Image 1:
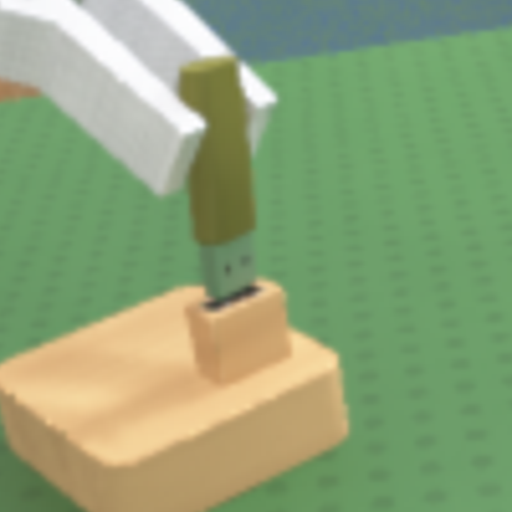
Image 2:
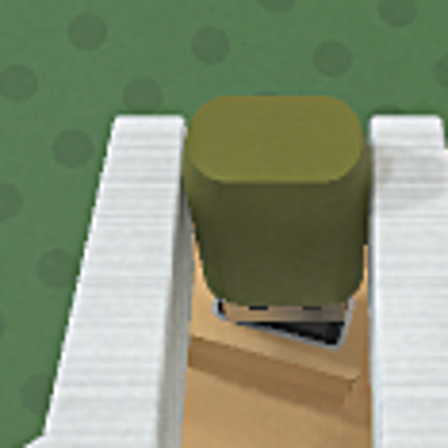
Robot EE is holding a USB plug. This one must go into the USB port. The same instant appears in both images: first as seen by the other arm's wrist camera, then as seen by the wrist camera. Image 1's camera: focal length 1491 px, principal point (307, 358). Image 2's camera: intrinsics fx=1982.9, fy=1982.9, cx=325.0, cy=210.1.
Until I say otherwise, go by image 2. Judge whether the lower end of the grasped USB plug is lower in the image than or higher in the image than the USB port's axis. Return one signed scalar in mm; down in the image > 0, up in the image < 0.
-0.1
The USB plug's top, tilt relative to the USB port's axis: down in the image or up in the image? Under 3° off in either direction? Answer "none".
none
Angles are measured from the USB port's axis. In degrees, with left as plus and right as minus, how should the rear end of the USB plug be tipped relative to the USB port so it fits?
-5°
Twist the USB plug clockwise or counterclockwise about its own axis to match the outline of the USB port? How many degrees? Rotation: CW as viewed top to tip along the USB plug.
15° clockwise
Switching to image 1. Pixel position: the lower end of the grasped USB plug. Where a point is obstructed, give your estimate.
(231, 288)
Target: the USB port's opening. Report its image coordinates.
(233, 297)
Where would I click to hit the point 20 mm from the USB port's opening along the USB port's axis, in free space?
(216, 209)
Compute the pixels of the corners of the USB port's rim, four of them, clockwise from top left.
(201, 305), (251, 283), (264, 290), (214, 312)
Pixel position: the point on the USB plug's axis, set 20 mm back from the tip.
(221, 197)
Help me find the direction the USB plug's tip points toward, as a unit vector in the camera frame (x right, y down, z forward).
[0.07, 0.91, 0.42]
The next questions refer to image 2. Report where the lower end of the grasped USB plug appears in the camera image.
(286, 299)
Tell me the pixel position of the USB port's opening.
(283, 305)
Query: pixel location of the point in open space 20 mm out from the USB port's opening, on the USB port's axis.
(297, 253)
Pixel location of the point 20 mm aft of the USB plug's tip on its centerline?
(282, 241)
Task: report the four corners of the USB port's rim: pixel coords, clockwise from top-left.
(229, 264), (350, 298), (337, 347), (215, 312)
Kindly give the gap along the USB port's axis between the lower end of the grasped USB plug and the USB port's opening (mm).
2.2
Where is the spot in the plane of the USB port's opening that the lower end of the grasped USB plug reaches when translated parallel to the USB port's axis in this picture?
(285, 304)
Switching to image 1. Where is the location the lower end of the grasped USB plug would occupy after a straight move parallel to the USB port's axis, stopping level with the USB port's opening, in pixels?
(233, 298)
